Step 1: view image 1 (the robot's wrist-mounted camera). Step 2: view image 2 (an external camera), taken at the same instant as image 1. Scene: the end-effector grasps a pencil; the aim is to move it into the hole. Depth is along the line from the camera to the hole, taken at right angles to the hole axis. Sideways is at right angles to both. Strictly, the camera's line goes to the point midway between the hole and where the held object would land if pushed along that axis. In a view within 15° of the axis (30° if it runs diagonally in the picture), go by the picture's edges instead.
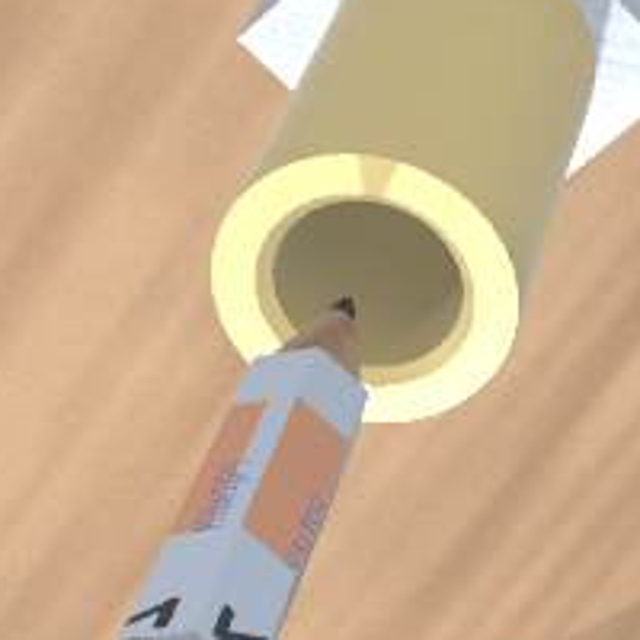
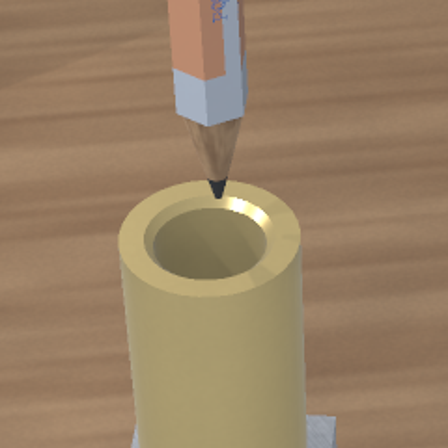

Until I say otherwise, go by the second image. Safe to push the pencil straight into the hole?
Yes. It's lined up and straight, so guide it straight in.

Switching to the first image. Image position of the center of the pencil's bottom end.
(347, 302)

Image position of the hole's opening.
(365, 291)

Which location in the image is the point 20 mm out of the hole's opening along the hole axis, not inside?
(290, 465)

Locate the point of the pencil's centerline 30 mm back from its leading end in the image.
(222, 590)

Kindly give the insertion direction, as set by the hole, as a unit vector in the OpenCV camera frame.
[0.00, -0.51, 0.86]

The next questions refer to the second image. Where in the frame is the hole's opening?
(209, 237)

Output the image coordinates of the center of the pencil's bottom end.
(218, 196)

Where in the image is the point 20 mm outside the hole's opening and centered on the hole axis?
(198, 72)

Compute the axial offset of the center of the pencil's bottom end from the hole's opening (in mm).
4.2 mm

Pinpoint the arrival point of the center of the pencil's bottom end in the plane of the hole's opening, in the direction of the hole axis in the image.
(220, 229)

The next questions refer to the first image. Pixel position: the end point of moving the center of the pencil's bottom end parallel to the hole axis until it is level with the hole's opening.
(361, 269)

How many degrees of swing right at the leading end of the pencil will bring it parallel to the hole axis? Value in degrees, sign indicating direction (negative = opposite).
0

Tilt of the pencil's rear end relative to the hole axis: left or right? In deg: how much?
0°

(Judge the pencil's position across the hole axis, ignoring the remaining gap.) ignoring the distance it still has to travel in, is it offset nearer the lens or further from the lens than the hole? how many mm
nearer the lens, 1.4 mm

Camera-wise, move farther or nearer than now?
Farther
